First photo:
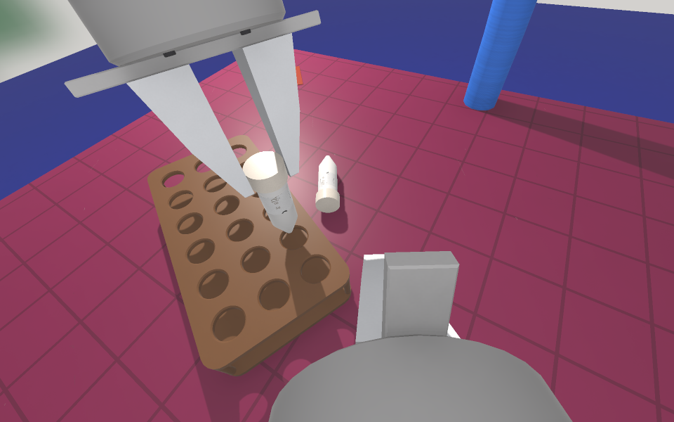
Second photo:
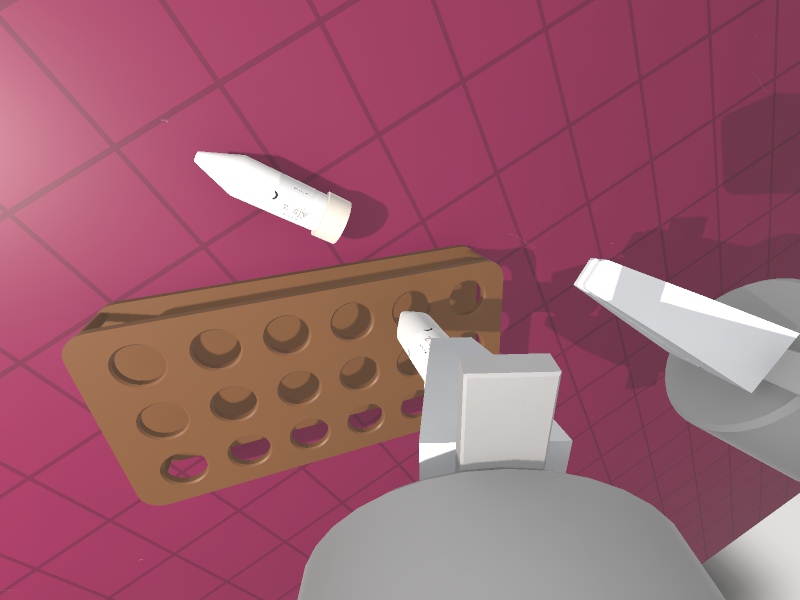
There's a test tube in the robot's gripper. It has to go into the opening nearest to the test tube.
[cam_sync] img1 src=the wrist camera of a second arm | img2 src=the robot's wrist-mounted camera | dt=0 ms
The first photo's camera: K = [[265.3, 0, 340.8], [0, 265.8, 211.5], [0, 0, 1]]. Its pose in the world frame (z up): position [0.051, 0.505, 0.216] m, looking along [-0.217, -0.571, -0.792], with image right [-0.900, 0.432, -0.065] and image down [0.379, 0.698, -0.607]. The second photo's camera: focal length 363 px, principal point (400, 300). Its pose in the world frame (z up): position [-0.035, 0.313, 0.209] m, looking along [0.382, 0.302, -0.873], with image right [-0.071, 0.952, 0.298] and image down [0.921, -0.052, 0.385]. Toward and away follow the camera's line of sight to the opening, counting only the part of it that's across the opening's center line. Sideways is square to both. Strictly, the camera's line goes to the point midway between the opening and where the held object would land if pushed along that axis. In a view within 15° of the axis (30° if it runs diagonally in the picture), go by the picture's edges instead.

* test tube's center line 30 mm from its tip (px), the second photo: (424, 341)
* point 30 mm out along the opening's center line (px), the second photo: (432, 335)
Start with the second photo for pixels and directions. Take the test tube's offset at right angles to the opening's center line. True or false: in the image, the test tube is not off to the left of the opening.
False
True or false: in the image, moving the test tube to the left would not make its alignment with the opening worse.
False
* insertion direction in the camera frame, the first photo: [0.06, 0.61, 0.79]
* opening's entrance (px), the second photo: (412, 310)
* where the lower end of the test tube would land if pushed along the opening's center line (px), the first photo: (290, 232)
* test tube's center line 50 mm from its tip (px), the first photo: (273, 189)
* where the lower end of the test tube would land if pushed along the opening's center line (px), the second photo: (402, 312)
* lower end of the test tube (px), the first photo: (289, 230)
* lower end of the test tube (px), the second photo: (404, 315)
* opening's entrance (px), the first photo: (294, 237)
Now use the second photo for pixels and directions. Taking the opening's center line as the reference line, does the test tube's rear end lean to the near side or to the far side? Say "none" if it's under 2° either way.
none
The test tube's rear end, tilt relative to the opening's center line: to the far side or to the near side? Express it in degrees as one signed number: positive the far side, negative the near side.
1
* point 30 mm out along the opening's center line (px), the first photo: (285, 214)
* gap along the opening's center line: 2.9 mm
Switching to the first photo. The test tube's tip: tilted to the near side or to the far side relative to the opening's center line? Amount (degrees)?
far side, 1°
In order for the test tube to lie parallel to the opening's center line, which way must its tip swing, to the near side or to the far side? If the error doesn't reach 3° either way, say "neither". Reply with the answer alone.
neither
